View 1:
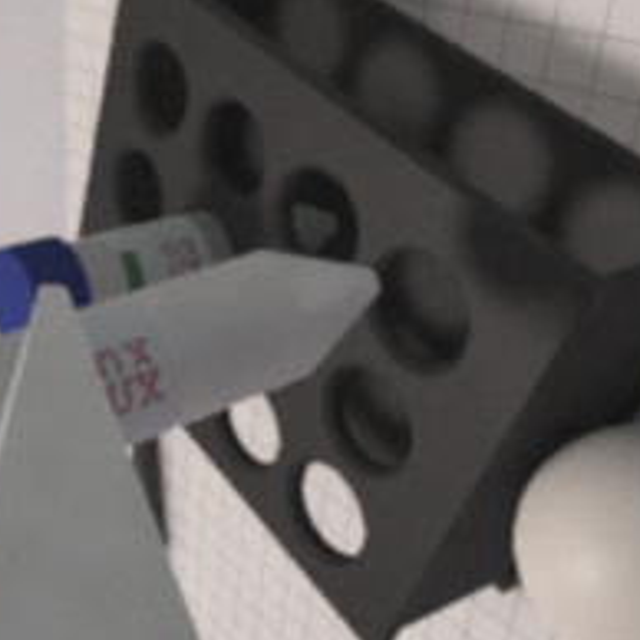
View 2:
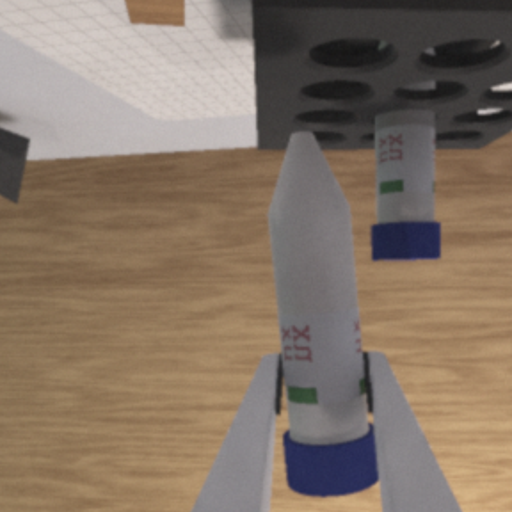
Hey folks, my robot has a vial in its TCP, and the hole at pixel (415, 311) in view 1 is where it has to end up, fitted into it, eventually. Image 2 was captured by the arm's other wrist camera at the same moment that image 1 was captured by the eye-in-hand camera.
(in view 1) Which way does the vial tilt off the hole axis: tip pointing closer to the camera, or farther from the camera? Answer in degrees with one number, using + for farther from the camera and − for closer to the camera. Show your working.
If it were straight, the vial would be seen about 47° from end-on
It's seen about 50° from end-on
Its rear end leans 50 - 47 = 3° farther from the camera, so its tip points closer to the camera
Final answer: -3

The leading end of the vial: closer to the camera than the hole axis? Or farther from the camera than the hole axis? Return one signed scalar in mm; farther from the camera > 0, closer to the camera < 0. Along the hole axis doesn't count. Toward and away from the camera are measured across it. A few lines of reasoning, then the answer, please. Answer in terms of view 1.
View 1: tip at (367,283), hole at (415,311)
View 2: tip at (301,134), hole at (351,57)
Let g be the gap along the axis, d the offset away from view 1's camera, and s the offset downward in view 1
s ≈ -8.0 mm
In view 1 it looks 6.2 mm out along the axis: 0.71 g + 0.7 d + 0.02 s = 6.2
In view 2 it looks 18.5 mm out along the axis: 0.94 g + 0.26 d - 0.22 s = 18.5
Solving: g = 21.3 mm, d = -12.5 mm
Final answer: -12.5

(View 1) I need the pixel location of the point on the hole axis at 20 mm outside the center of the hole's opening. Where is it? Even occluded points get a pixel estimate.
(341,335)

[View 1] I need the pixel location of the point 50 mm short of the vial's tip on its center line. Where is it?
(137,365)

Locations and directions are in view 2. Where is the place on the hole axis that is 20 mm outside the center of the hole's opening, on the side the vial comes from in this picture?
(352,131)

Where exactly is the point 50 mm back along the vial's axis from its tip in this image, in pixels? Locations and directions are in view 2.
(318,310)

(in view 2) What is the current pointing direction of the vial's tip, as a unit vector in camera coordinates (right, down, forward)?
[-0.09, -0.99, -0.11]

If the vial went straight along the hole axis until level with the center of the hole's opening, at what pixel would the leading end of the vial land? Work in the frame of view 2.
(299,55)

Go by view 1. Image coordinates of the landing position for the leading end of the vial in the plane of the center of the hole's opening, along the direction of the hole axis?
(448,259)
